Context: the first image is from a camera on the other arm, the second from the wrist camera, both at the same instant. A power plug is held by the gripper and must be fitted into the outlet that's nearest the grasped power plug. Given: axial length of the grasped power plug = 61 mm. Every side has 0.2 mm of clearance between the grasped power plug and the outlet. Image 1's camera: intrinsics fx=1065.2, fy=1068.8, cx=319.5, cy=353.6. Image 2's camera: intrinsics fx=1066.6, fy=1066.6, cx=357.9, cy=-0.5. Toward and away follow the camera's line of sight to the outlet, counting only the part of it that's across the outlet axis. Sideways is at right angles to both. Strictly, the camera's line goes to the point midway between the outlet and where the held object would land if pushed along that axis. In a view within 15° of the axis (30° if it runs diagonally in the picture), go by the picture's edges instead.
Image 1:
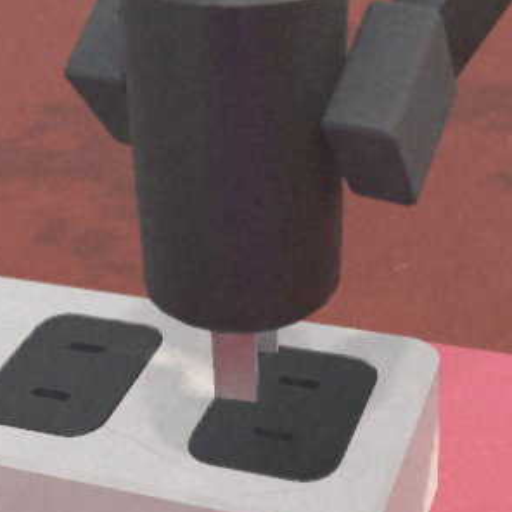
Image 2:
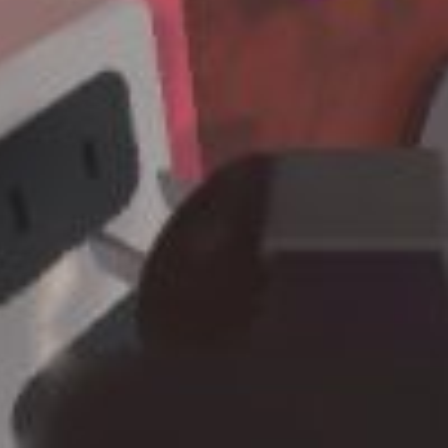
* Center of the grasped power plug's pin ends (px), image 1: [247, 373]
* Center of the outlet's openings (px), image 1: [285, 407]
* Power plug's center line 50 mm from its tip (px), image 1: [237, 48]
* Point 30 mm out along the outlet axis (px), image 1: [269, 246]
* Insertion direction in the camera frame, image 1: [0.06, 0.79, 0.61]
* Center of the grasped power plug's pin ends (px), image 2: [129, 215]
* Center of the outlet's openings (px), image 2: [56, 185]
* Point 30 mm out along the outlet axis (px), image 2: [232, 265]
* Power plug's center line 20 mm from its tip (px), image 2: [239, 269]
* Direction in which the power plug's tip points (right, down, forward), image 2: [-0.80, -0.22, 0.56]
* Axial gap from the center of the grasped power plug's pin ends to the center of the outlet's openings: 9.1 mm
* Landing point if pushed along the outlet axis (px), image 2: [81, 193]
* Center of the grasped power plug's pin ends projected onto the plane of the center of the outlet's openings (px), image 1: [253, 418]

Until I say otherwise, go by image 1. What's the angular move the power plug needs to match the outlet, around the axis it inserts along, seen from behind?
7 degrees clockwise

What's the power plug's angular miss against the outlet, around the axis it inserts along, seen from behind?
7 degrees counterclockwise

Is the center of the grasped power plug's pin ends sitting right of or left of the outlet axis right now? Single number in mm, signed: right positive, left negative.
-5.2

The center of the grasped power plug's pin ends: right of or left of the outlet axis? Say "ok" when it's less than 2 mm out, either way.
Left

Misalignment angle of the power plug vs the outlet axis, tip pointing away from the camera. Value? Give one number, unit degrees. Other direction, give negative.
-2

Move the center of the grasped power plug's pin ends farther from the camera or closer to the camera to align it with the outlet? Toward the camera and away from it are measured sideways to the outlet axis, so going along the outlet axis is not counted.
Farther

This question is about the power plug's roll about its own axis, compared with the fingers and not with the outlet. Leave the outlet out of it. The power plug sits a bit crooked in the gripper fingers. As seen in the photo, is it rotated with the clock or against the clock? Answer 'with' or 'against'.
against

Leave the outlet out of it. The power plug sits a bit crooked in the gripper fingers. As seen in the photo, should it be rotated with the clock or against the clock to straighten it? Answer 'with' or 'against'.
with

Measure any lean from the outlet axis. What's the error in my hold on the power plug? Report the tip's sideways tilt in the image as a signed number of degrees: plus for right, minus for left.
-4°

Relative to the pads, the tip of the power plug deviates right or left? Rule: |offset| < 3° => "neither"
neither
